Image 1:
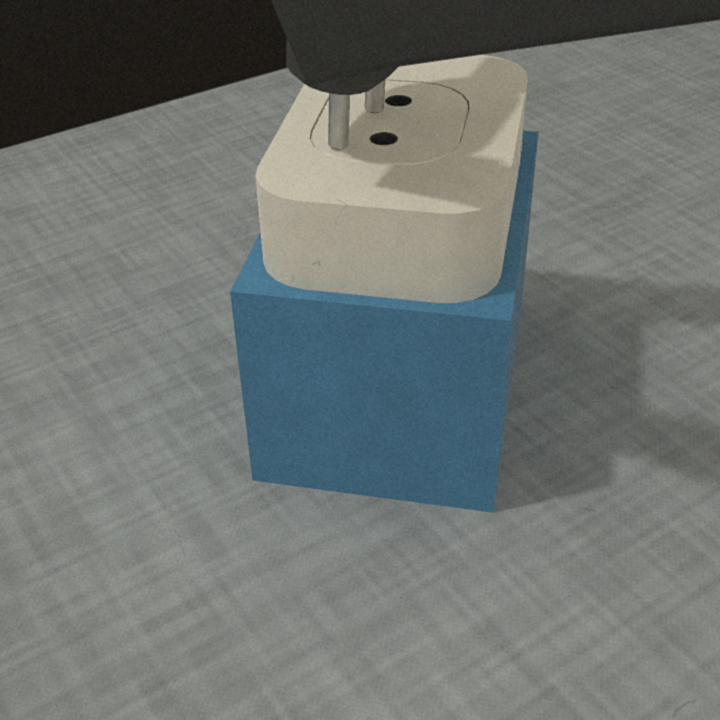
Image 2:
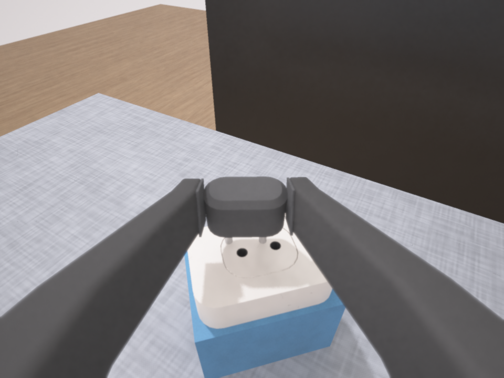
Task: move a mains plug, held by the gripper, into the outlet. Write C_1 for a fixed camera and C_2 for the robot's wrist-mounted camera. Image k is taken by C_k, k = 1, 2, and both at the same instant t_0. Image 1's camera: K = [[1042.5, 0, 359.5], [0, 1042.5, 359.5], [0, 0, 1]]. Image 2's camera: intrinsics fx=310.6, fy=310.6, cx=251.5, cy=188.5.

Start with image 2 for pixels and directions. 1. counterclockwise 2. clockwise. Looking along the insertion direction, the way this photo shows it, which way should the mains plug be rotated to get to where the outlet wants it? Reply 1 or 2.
1
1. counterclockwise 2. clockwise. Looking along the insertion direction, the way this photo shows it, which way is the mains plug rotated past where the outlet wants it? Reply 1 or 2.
2
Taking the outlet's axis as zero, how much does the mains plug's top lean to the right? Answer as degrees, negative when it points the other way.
1
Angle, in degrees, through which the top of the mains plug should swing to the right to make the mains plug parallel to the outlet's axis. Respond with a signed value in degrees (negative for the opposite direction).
-1
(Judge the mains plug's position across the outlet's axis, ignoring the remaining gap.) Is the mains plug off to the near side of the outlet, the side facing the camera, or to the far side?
far
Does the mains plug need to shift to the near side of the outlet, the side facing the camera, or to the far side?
near
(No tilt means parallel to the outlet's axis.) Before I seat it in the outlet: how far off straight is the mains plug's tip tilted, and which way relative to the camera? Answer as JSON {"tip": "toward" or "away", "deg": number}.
{"tip": "away", "deg": 4}
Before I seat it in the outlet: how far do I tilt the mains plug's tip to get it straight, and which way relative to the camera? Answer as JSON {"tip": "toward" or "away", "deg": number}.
{"tip": "toward", "deg": 4}
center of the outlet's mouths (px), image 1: (391, 119)
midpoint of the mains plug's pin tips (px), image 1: (356, 127)
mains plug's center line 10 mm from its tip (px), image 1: (358, 84)
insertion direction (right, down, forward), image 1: [0.02, 0.78, 0.63]
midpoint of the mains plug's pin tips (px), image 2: (245, 241)
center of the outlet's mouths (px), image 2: (258, 249)
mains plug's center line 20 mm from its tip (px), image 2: (245, 218)
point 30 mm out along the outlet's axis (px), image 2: (260, 210)
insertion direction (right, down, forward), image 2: [0.00, 0.75, 0.66]
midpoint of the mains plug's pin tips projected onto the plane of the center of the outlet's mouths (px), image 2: (245, 241)
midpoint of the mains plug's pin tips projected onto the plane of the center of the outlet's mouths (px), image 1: (356, 128)
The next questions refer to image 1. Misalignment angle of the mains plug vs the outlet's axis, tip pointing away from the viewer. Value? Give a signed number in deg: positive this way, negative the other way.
1
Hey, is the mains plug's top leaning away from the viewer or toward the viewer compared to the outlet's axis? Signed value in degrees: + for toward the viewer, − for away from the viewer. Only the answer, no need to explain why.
1
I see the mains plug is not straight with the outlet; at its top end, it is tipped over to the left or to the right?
It is tipped to the right.
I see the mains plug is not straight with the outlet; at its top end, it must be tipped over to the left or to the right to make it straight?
It must be tipped to the left.
